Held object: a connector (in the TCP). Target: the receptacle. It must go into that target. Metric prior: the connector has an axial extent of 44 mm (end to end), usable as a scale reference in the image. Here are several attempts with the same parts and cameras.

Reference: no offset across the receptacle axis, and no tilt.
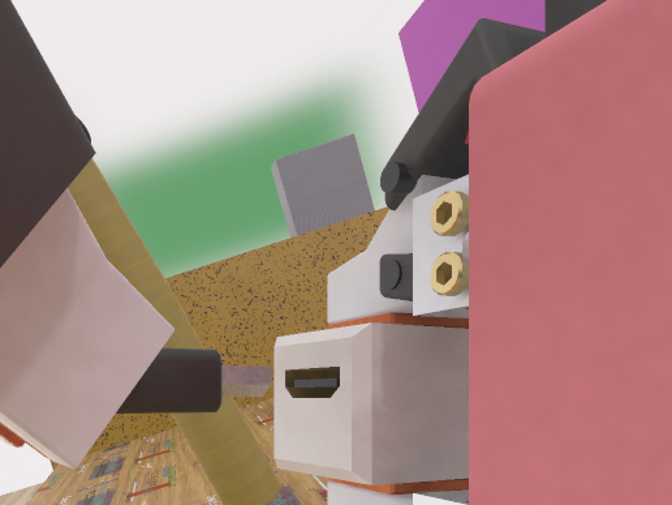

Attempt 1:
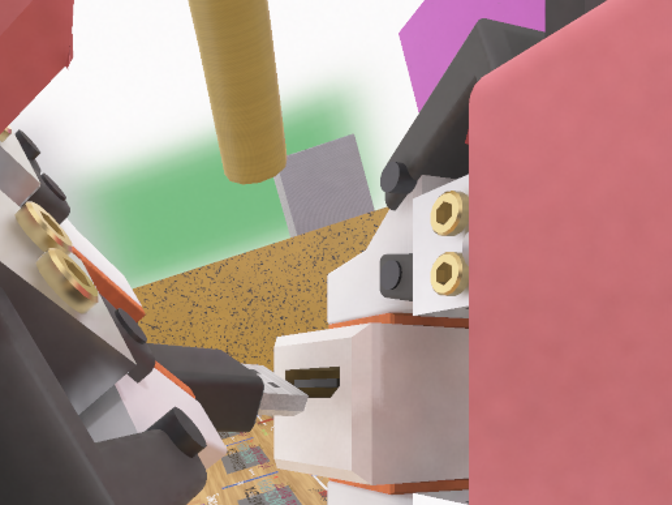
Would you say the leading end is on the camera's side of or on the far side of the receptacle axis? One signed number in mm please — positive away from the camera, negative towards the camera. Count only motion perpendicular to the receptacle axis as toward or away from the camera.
1.3
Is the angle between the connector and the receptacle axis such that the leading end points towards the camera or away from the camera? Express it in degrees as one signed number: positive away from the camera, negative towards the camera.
0
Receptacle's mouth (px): (310, 383)

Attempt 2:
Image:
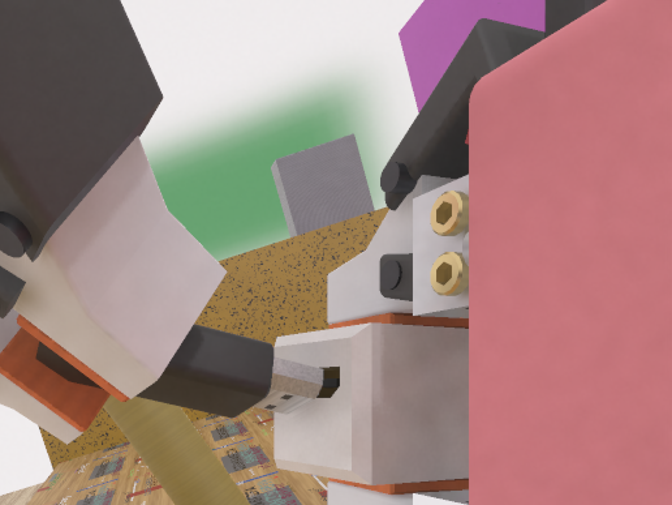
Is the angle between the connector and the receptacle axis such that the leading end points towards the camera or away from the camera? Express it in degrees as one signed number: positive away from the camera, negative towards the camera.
-12
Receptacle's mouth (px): (310, 383)

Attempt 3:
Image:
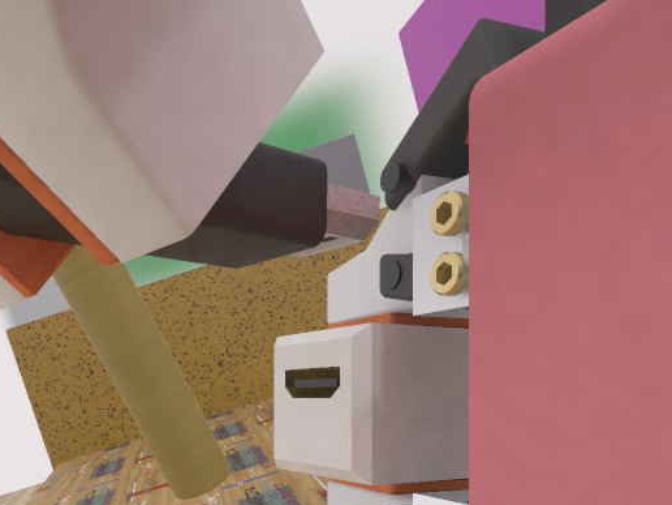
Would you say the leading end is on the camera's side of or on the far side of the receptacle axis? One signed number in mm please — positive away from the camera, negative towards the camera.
-22.3
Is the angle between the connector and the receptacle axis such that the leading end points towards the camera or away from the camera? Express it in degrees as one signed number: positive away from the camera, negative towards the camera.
7
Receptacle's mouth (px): (310, 383)
